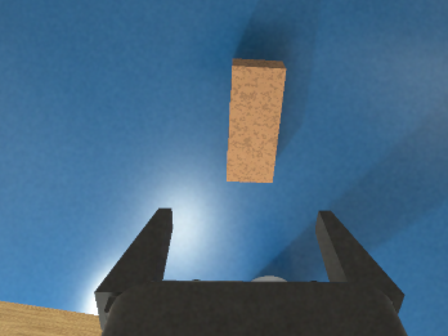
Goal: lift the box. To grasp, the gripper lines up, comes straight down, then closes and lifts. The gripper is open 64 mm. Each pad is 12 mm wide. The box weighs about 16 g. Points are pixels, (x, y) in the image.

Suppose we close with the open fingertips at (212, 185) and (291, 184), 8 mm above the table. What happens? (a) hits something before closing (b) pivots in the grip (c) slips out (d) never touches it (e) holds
d
